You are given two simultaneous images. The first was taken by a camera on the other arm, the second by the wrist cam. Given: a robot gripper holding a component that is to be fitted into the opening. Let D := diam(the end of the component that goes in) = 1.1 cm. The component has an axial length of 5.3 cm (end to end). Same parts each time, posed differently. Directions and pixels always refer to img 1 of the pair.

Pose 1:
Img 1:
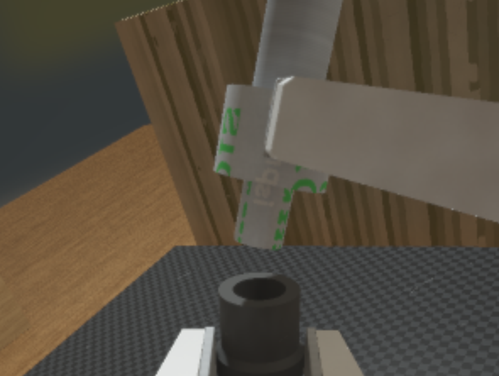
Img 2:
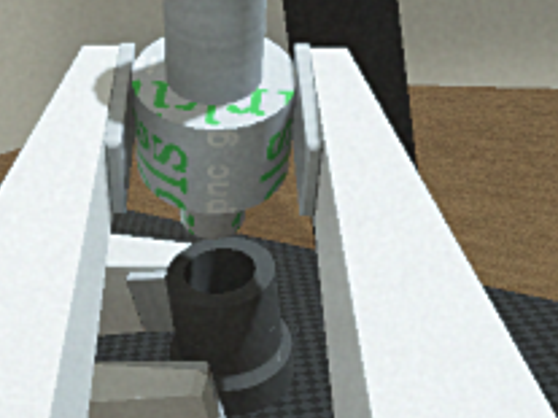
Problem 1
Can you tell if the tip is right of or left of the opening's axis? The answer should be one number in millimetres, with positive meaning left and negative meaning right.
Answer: 0

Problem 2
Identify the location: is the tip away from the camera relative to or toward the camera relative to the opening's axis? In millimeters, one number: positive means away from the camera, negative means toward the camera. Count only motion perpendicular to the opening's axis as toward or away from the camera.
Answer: 0

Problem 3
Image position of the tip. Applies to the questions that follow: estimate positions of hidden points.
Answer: [257, 243]

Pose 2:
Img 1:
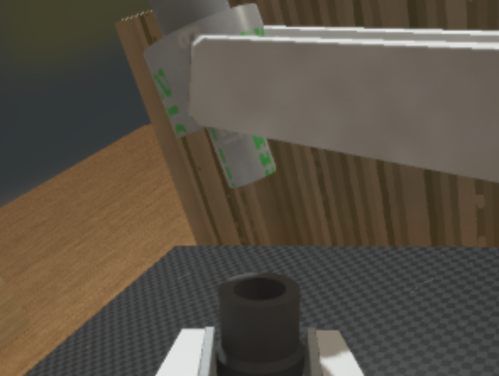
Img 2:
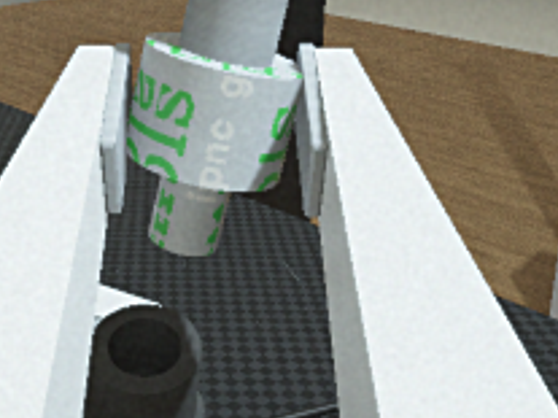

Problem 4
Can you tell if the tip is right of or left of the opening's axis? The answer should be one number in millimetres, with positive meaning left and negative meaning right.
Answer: 1

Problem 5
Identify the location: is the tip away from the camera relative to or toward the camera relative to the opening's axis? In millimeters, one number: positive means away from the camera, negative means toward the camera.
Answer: 5

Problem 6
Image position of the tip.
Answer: [253, 178]

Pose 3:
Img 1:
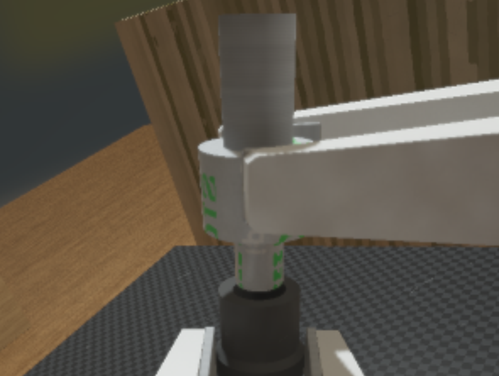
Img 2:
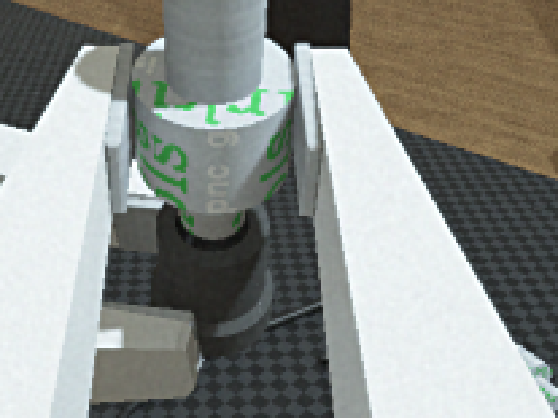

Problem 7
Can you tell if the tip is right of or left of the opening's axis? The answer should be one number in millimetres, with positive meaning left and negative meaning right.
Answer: 0

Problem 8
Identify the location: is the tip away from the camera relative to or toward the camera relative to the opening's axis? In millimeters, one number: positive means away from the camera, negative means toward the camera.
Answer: 0

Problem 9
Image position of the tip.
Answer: [259, 281]

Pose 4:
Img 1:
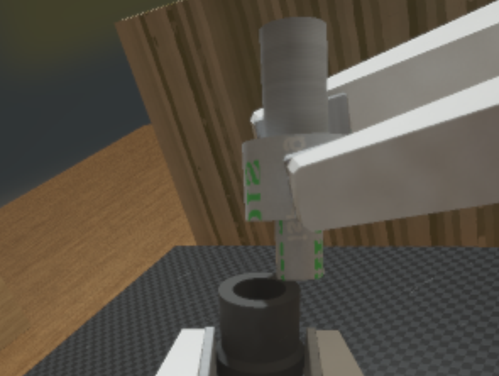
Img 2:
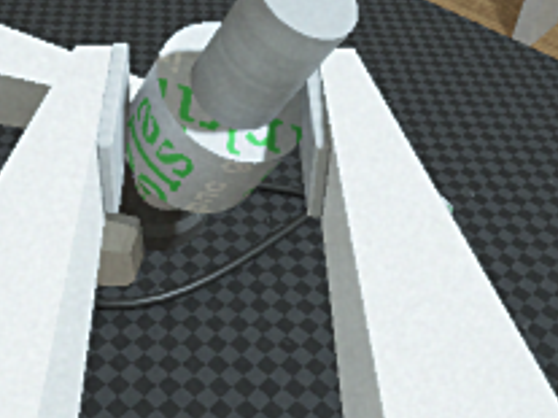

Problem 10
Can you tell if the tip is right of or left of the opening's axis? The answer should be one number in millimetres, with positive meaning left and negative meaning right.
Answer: -10

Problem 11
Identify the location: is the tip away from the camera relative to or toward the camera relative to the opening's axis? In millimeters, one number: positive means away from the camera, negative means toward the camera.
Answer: 3

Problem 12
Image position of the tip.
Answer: [300, 277]

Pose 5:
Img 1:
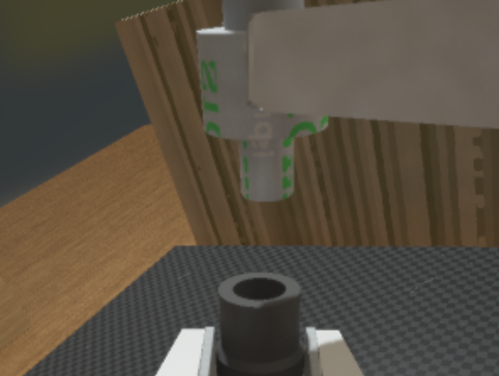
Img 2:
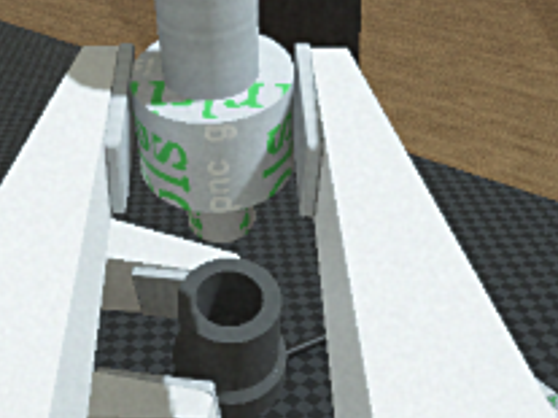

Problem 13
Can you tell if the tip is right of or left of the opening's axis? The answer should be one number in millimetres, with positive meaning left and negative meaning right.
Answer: -2

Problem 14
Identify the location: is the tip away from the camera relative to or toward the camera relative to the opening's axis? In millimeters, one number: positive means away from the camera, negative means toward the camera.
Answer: -1

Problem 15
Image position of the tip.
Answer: [267, 193]

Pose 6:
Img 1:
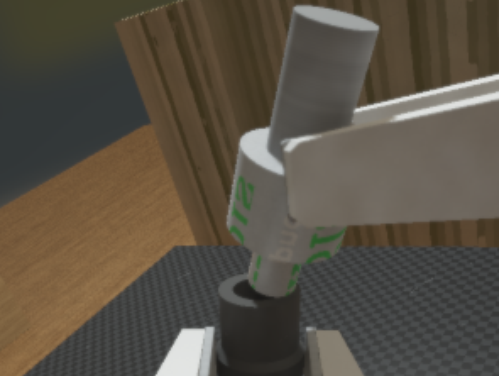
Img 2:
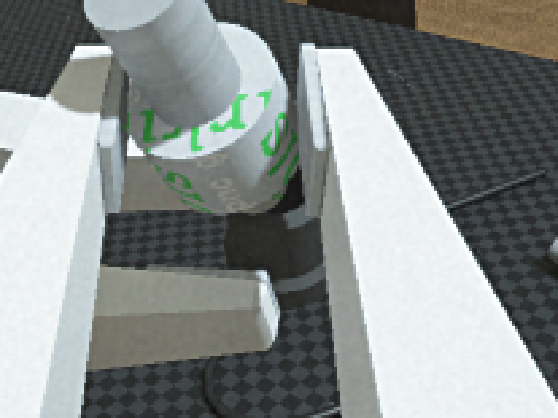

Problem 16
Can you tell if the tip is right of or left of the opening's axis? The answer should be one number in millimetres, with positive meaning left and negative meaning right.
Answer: -3

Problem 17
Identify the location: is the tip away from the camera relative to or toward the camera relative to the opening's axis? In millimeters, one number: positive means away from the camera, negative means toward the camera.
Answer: -3

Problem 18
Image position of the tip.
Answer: [271, 282]
